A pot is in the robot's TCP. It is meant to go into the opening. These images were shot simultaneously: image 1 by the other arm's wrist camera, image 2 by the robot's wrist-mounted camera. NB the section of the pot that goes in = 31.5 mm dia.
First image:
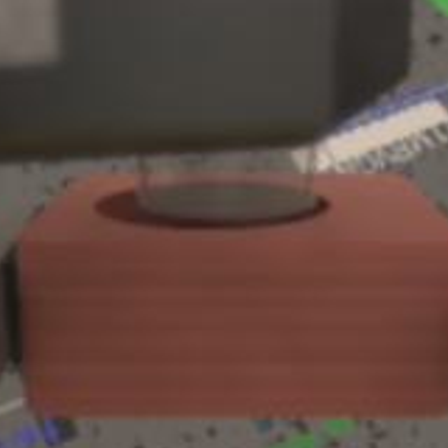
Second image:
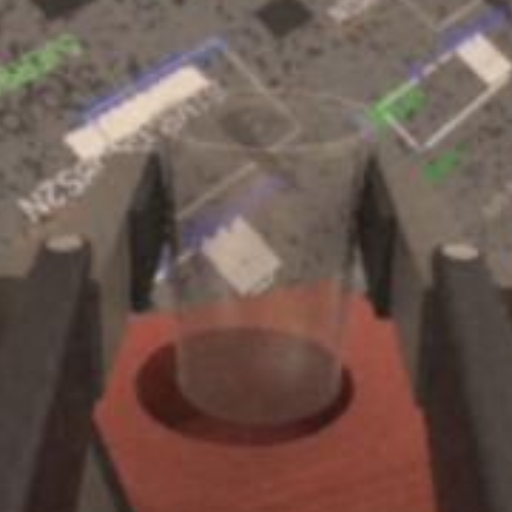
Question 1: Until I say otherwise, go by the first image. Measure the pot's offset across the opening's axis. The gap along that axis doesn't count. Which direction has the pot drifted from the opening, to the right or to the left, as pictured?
It has drifted to the right.
